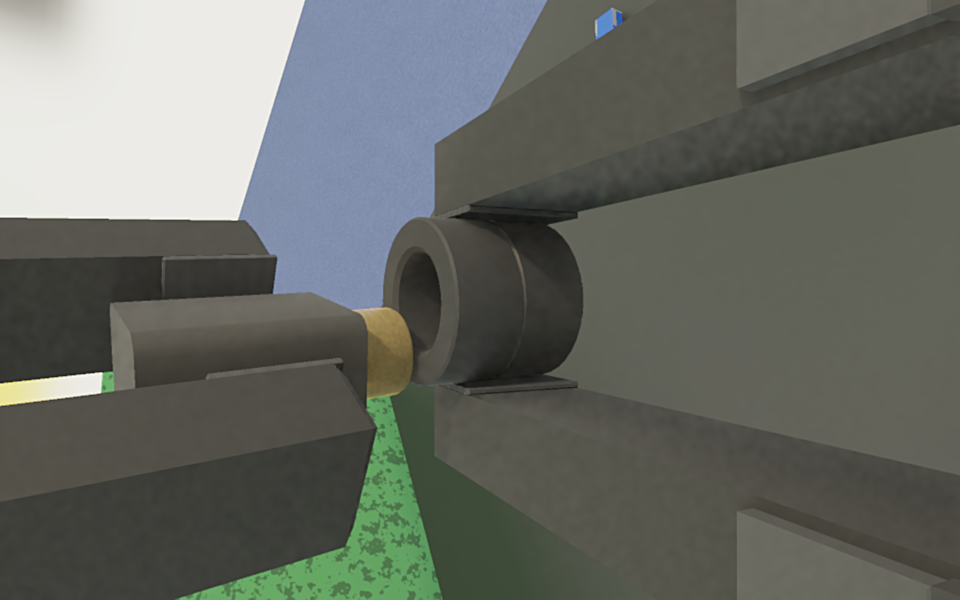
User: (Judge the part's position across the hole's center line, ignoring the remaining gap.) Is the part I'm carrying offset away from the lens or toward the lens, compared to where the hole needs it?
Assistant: It's offset away from the lens.

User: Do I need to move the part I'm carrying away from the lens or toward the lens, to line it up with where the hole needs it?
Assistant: I need to move it toward the lens.

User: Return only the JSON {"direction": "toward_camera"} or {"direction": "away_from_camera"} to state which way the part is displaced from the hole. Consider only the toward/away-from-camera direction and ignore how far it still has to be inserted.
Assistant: {"direction": "away_from_camera"}

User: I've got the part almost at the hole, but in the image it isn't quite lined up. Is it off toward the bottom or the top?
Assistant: bottom

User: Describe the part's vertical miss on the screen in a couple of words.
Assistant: Too far down

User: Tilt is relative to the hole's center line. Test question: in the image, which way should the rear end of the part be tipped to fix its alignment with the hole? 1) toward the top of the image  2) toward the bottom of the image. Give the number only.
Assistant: 1

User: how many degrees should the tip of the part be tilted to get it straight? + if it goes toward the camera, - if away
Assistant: +4°
